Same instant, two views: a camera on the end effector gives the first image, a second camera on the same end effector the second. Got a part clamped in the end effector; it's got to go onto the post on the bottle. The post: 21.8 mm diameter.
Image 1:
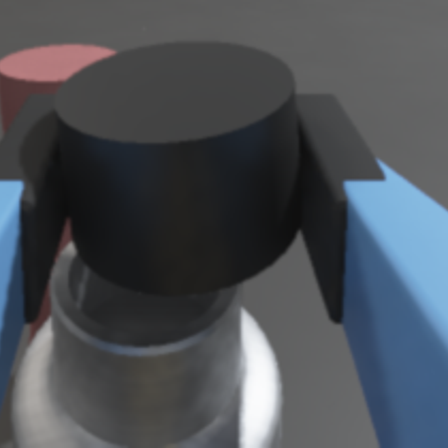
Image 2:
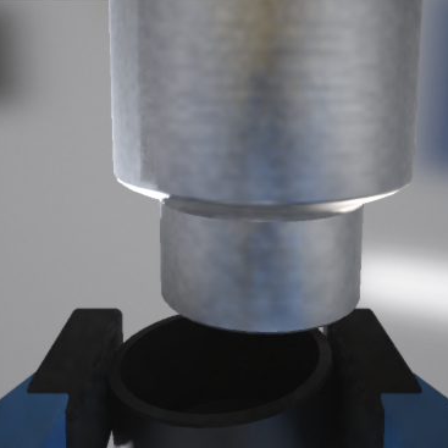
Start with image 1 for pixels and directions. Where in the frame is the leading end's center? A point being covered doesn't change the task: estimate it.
(186, 208)
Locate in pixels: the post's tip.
(147, 267)
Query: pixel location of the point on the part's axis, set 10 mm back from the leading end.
(178, 125)
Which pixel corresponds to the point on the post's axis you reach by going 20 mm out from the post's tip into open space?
(145, 102)
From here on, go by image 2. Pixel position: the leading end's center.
(219, 353)
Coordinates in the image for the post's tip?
(259, 290)
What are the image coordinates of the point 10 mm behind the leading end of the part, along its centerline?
(227, 433)
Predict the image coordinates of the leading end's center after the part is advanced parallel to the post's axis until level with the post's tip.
(219, 290)
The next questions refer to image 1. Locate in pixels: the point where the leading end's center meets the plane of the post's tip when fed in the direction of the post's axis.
(185, 268)
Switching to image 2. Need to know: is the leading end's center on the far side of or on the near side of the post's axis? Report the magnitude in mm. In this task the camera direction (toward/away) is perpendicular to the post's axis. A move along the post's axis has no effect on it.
0.3 mm to the near side
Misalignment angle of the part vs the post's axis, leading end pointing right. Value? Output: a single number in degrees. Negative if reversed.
-5
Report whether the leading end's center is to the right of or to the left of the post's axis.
Left
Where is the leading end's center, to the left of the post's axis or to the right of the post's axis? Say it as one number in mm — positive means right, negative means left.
-4.4
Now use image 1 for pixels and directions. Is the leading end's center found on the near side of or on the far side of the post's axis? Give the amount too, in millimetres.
0.2 mm to the near side
